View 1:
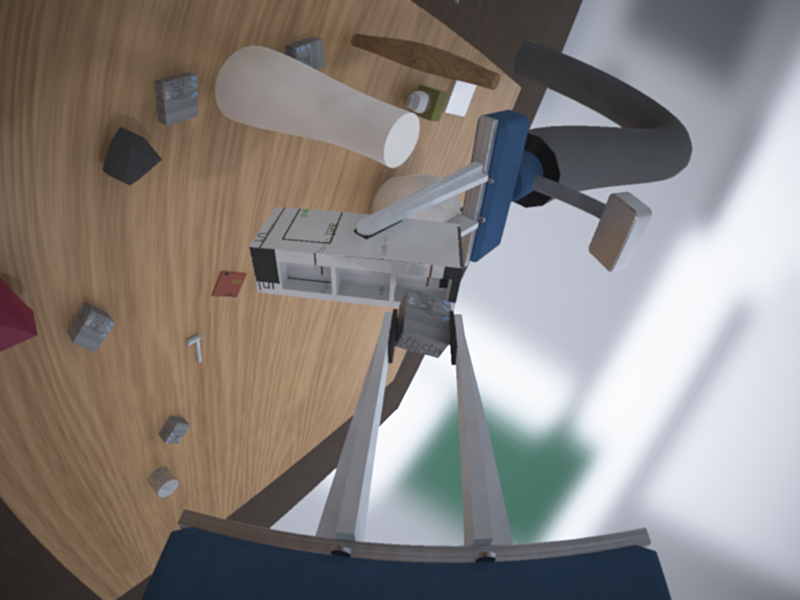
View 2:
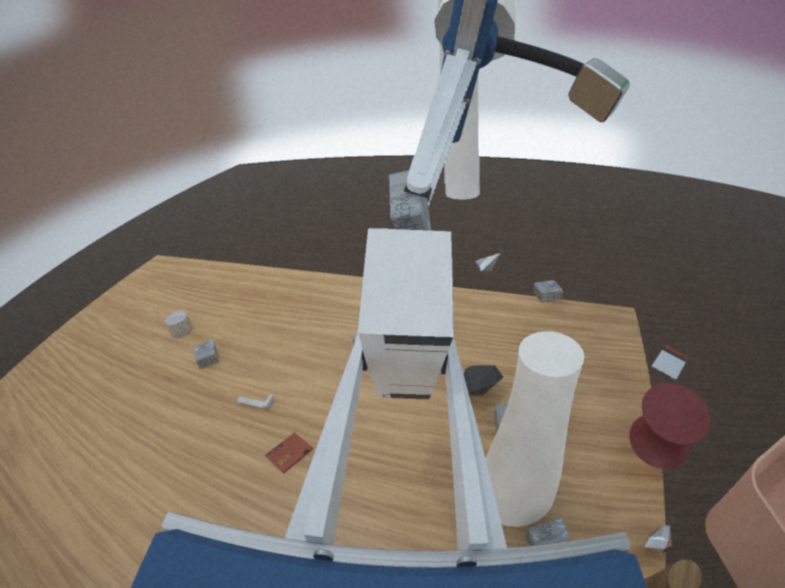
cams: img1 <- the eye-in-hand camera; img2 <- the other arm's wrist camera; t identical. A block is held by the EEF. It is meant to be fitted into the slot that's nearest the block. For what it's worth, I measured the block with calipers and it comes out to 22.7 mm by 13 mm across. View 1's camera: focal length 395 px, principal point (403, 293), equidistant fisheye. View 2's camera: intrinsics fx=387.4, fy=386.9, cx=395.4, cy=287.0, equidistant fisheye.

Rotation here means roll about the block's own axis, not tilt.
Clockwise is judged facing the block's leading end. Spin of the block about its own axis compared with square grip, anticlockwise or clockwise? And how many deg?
anticlockwise, 21°

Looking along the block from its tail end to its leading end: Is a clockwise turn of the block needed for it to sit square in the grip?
no

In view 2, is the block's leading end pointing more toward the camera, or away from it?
toward

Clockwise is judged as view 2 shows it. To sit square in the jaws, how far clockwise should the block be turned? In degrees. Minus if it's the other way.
21

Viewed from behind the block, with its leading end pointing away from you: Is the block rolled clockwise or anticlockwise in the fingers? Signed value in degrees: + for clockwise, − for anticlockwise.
21
